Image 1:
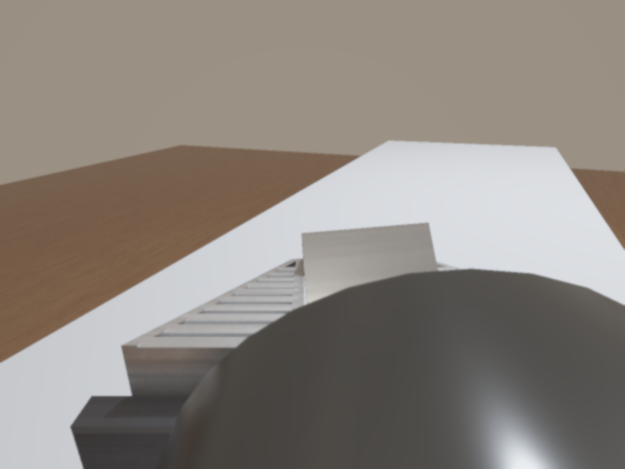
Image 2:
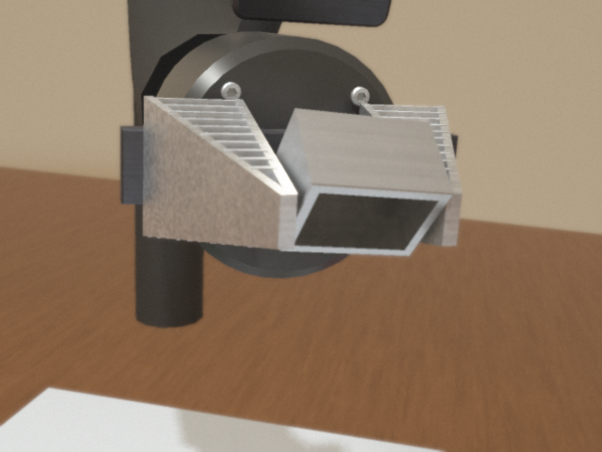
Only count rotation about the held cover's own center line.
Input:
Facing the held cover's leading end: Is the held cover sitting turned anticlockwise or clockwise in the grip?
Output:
Clockwise
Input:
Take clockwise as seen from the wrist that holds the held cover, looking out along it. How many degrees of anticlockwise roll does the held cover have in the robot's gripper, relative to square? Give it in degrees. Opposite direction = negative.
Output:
5
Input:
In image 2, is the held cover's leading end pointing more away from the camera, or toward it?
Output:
Toward
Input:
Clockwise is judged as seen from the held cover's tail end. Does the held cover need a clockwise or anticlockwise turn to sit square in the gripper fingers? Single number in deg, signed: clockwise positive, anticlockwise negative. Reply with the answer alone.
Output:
5
